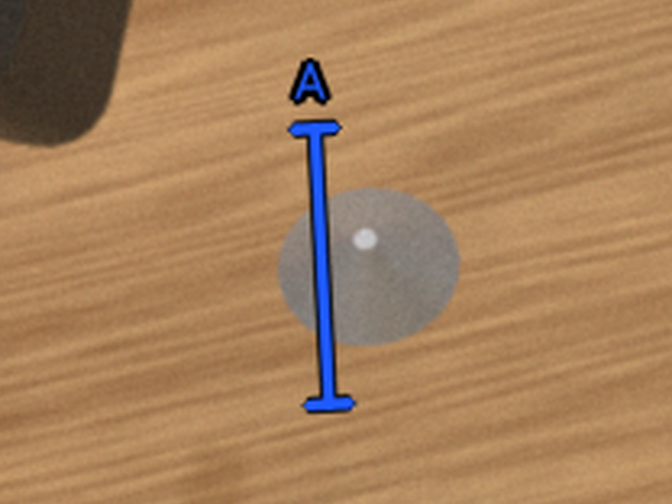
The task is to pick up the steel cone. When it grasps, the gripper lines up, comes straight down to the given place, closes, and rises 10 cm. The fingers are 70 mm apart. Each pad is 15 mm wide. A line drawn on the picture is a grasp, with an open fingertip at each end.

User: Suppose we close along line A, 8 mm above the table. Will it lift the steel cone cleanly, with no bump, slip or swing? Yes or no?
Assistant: No
